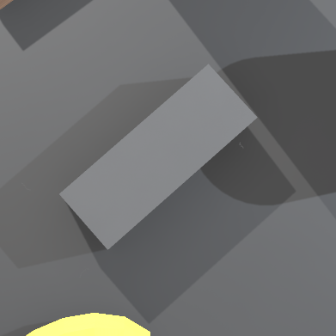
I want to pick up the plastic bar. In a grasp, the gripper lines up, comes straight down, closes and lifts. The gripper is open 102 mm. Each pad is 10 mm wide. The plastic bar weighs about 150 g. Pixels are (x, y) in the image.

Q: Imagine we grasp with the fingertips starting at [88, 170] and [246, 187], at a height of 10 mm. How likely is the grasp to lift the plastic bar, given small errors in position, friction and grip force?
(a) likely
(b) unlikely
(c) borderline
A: b
